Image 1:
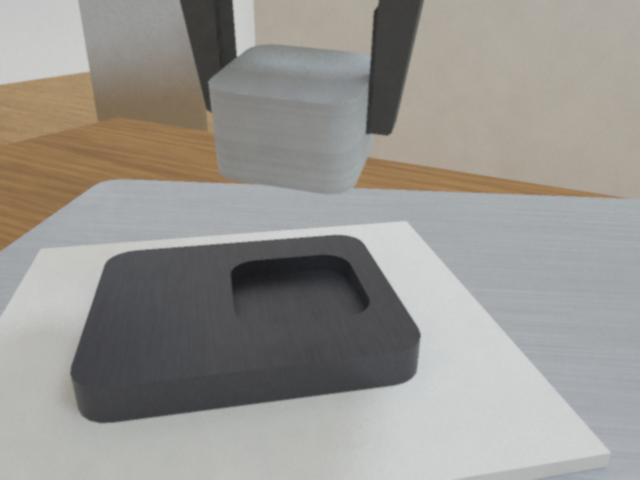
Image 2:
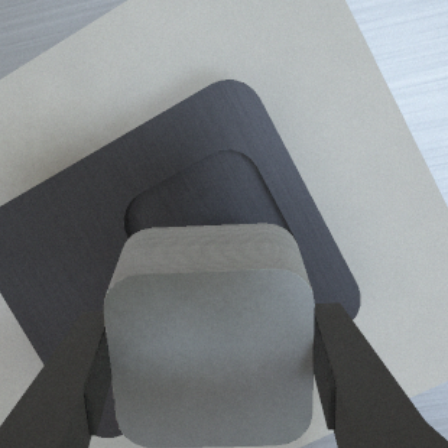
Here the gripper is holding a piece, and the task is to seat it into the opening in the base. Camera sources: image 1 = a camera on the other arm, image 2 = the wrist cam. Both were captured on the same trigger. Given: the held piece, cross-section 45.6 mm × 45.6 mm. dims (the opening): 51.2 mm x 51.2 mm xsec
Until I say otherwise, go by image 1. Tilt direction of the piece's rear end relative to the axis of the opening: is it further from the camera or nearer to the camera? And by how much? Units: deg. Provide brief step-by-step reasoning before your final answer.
If it were straight, the piece would be seen about 74° from end-on
It's seen about 63° from end-on
Its rear end leans 74 - 63 = 11° nearer to the camera, so its leading end points further from the camera
=> nearer, 11 deg
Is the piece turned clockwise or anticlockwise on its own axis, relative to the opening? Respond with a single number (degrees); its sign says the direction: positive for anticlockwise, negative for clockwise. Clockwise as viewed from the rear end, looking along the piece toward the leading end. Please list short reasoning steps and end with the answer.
Across its leading end, its midline runs from x=236, y=145 to x=365, y=163
Matched to the opening, that would run from x=231, y=159 to x=364, y=149
So it's rolled about 27° clockwise
=> -27
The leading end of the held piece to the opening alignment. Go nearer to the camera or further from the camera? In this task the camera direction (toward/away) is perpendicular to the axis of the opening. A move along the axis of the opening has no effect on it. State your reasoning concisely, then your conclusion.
Leading end at x=299, y=154, opening at x=297, y=285
Gap along the axis ≈ 56.4 mm
Pushed straight in, it lands at x=300, y=297
Its miss has a component of 12.1 px nearer to the camera
Scale that way ≈ 1.29 px/mm
Offset = 12.1 / 1.29 = 9.4 mm
=> further
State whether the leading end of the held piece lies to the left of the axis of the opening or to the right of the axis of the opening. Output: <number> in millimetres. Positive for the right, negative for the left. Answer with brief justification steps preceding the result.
Leading end at x=299, y=154, opening at x=297, y=285
Gap along the axis ≈ 56.4 mm
Pushed straight in, it lands at x=300, y=297
Its miss has a component of 3.5 px to the right
Scale that way ≈ 2.56 px/mm
Offset = 3.5 / 2.56 = 1.4 mm
=> 1.4
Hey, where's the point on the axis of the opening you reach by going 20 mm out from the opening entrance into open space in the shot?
x=296, y=240
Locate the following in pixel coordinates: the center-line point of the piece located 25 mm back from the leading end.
x=298, y=82
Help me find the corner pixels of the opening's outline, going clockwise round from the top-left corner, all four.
x=228, y=262, x=344, y=252, x=377, y=313, x=236, y=328
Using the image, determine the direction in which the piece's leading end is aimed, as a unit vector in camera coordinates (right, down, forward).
[-0.01, 0.81, 0.59]
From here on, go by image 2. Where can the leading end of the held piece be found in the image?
x=211, y=306
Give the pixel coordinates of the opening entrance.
x=211, y=239
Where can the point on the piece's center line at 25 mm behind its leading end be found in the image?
x=211, y=355
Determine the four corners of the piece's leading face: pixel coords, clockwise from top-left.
x=117, y=229, x=299, y=221, x=298, y=377, x=134, y=382
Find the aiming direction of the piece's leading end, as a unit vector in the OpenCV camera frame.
[0.03, -0.38, 0.92]
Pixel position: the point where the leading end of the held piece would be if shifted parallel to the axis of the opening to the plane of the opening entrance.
x=223, y=263
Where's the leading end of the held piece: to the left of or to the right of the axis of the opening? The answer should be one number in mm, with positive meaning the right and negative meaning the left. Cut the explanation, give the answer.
4.5
